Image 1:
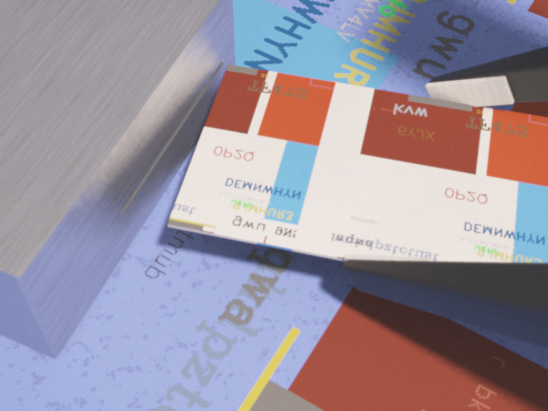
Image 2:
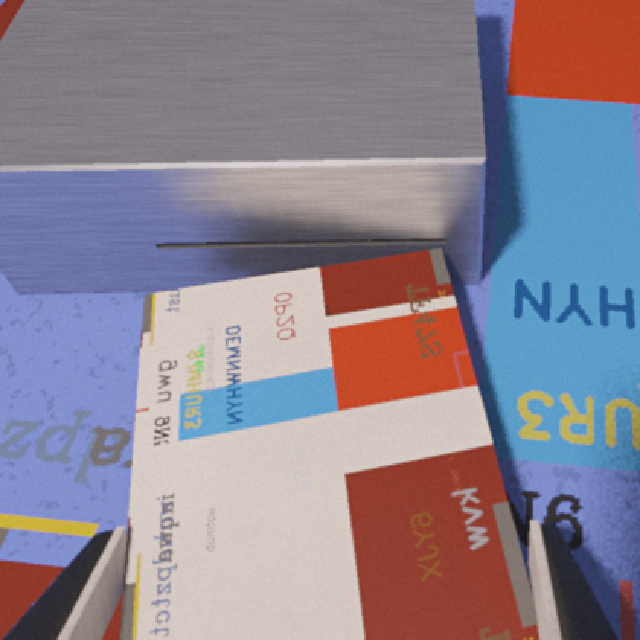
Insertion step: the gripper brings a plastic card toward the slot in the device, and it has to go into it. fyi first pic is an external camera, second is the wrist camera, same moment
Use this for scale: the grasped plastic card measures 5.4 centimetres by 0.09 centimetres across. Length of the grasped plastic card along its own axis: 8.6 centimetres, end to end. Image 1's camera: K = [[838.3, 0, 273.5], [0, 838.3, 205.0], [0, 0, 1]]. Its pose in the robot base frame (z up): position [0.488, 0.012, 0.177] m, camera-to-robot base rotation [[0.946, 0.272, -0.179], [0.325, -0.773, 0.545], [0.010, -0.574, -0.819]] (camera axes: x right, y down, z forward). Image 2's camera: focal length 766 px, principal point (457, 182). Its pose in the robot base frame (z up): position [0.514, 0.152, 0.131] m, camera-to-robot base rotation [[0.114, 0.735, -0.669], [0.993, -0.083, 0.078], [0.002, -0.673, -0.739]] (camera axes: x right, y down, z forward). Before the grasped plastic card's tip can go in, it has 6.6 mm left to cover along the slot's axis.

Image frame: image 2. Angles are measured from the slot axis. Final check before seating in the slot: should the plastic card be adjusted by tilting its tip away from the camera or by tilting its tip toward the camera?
It should be adjusted by tilting its tip 3° toward the camera.

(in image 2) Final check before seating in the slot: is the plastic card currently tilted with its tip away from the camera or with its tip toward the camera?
It is tilted with its tip 3° away from the camera.

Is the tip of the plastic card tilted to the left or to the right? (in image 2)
The tip is tilted to the left.

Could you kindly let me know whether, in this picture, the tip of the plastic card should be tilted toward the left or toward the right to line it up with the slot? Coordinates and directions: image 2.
The tip should be tilted toward the right.

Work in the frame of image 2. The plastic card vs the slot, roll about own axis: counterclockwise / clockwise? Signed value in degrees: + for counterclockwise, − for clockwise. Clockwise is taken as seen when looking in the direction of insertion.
-2

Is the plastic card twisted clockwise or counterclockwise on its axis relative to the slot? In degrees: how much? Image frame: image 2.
2° clockwise

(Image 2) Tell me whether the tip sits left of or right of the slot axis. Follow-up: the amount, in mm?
0.0 mm
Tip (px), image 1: (199, 139)
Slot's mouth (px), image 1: (176, 131)
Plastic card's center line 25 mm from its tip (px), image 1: (297, 157)
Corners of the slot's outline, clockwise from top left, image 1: (223, 59), (223, 63), (122, 213), (121, 209)
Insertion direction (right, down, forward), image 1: [-0.91, -0.34, 0.23]
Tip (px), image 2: (297, 271)
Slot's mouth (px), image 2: (301, 243)
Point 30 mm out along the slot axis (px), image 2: (281, 388)
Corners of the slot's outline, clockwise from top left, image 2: (158, 243), (442, 238), (442, 243), (161, 249)
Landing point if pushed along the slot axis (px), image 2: (301, 243)
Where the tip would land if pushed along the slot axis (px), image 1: (176, 130)

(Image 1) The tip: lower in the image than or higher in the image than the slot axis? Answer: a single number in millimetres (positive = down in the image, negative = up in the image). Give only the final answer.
-0.1
